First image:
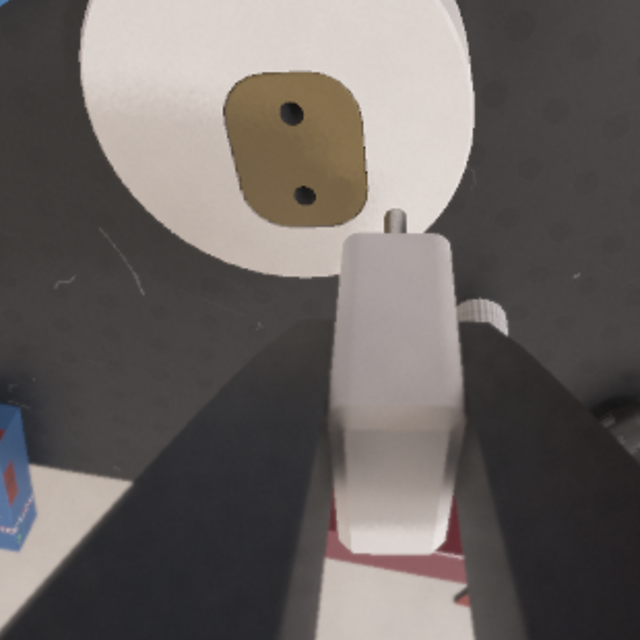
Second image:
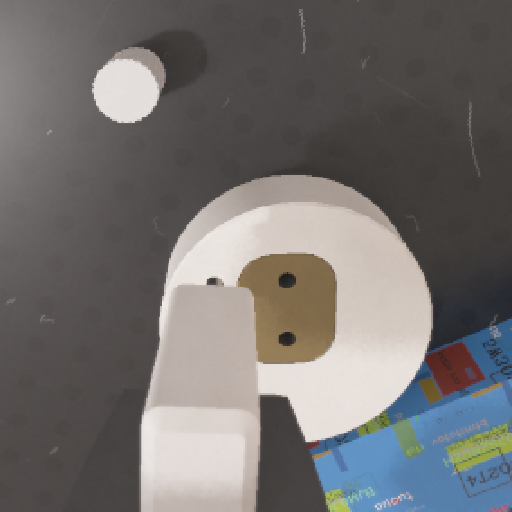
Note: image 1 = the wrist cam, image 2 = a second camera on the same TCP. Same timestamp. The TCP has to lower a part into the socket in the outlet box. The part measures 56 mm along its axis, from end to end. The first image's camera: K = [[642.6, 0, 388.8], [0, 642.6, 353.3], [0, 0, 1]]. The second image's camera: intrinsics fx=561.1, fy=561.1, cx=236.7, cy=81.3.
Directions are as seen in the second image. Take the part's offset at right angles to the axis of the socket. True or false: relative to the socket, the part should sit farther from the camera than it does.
True
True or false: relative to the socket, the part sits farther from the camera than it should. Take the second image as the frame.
False
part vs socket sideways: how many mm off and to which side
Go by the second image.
19.9 mm, left
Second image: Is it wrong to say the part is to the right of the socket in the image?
Yes
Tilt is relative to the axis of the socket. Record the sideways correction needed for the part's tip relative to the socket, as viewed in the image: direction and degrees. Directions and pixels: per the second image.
Left, 2°
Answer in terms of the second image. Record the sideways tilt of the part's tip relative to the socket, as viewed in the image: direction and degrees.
Right, 2°
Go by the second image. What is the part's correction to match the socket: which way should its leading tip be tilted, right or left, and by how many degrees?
Left, 2 degrees
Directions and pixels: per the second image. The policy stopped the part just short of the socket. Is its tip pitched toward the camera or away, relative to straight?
Its tip is pitched away from the camera.
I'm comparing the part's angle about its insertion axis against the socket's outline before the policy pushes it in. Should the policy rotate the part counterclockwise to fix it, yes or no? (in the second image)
Yes.
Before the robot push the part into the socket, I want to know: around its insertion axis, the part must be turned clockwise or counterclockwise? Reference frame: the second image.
Counterclockwise
